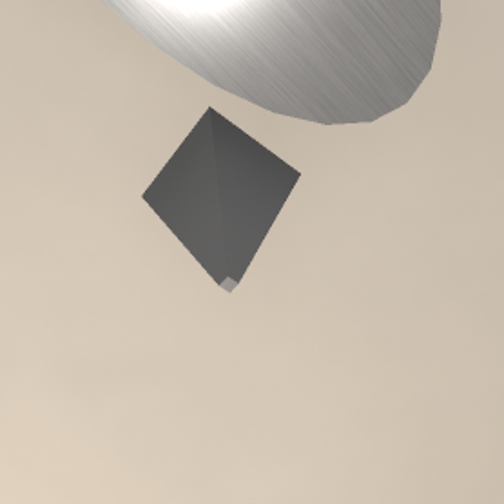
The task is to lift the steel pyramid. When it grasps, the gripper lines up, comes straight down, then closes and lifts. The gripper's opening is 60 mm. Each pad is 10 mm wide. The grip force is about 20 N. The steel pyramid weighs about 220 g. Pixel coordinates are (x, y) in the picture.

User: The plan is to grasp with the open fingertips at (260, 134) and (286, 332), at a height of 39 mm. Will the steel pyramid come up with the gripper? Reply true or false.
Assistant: false
